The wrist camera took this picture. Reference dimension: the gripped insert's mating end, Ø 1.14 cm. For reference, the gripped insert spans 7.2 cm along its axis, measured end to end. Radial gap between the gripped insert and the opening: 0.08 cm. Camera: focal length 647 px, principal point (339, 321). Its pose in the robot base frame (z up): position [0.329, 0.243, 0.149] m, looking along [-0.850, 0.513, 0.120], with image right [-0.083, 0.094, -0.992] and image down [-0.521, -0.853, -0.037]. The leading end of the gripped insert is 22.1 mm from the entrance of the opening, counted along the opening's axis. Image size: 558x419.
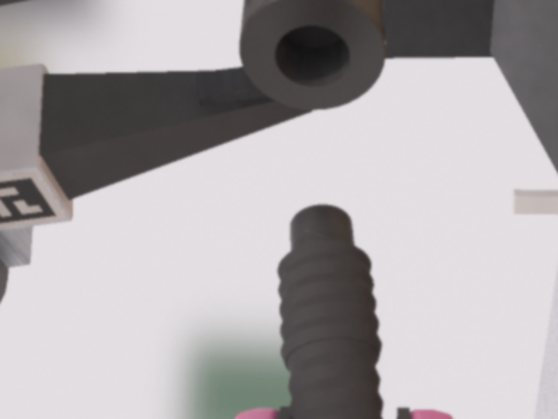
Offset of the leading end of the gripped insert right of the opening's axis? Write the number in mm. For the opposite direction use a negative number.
+2
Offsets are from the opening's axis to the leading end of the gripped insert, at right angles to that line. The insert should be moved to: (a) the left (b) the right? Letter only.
a
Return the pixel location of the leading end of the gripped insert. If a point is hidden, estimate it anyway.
(320, 223)
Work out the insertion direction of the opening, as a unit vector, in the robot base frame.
[0.09, 0.99, 0.08]
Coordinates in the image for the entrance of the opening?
(312, 57)
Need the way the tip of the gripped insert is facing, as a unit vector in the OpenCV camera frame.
[-0.08, -0.86, 0.51]
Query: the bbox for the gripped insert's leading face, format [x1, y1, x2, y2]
[290, 203, 350, 242]
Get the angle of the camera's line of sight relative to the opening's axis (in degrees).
41°
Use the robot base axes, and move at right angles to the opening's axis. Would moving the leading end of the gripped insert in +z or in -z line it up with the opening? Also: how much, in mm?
0 mm
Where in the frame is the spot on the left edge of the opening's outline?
(274, 56)
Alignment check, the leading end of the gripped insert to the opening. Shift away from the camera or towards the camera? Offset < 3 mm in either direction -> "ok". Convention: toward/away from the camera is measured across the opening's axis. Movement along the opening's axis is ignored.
towards
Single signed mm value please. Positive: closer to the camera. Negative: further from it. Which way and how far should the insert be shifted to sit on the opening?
17
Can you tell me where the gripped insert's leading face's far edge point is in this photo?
(320, 242)
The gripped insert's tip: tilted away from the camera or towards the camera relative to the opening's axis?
away
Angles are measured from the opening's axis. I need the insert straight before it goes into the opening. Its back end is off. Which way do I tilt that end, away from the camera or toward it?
Away from the camera.
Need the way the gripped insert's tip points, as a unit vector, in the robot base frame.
[0.02, 0.98, 0.17]
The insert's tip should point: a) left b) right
b
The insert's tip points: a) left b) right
a
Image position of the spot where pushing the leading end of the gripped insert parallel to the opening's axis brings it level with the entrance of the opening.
(322, 129)
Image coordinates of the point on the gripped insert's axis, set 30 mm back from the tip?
(333, 374)
